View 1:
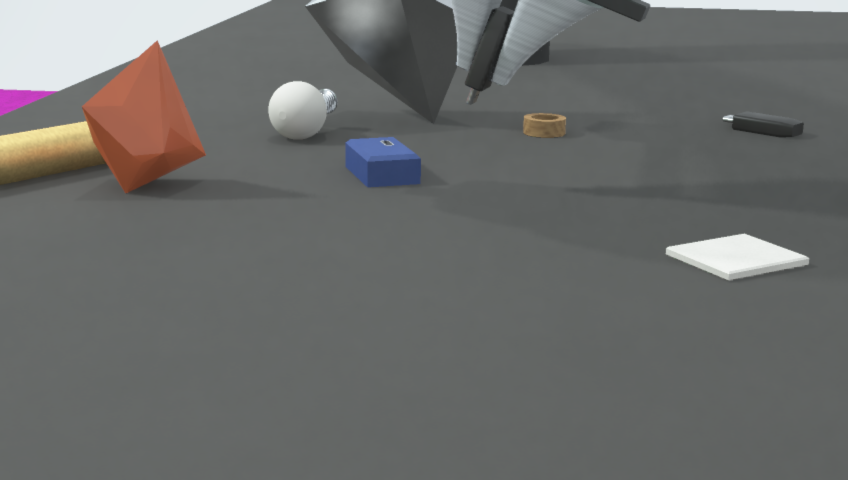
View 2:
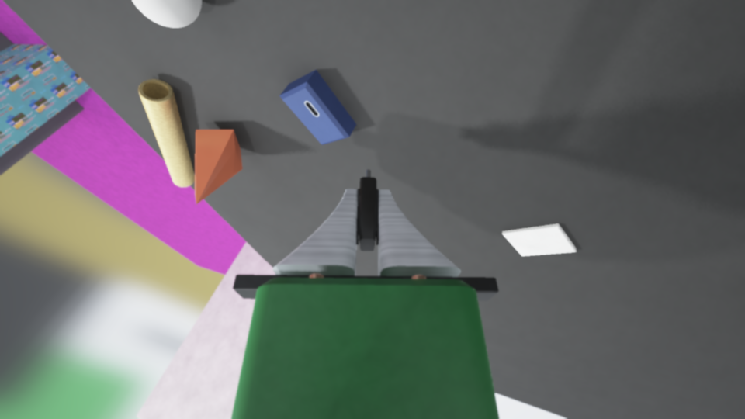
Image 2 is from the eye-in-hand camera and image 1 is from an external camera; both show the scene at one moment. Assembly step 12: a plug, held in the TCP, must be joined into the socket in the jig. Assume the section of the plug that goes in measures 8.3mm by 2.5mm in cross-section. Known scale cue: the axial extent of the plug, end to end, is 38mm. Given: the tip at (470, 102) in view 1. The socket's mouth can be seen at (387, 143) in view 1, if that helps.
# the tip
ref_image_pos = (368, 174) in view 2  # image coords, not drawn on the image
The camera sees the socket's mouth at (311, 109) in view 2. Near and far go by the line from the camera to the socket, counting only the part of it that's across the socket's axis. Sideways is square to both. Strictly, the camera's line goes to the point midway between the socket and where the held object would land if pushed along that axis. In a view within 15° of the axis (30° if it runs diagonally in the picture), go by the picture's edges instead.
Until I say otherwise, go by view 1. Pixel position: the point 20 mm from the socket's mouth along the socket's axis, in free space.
(387, 94)
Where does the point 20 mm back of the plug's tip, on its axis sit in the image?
(489, 54)
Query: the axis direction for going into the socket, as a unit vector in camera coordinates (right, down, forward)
[-0.02, 0.96, 0.30]
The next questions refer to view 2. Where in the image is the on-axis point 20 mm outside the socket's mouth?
(293, 135)
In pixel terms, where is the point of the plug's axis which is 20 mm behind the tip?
(367, 209)
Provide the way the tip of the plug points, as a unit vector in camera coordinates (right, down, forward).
[0.00, -0.84, 0.54]
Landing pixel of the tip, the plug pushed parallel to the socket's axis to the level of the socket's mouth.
(382, 144)
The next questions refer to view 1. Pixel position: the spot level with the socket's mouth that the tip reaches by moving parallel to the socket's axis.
(469, 156)
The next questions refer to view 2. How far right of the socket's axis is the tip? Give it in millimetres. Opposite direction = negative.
39.3
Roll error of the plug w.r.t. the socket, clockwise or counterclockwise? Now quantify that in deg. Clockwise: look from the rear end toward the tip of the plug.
clockwise, 36°
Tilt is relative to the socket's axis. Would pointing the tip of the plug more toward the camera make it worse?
No
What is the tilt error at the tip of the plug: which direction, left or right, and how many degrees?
Left, 17°
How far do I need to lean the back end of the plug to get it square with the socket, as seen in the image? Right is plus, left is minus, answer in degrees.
-17°
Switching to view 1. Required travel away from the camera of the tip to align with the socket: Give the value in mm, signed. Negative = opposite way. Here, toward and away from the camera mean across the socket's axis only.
22.0
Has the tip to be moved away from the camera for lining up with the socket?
yes
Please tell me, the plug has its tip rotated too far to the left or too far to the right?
Too far to the left.
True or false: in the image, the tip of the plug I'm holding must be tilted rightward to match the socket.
True
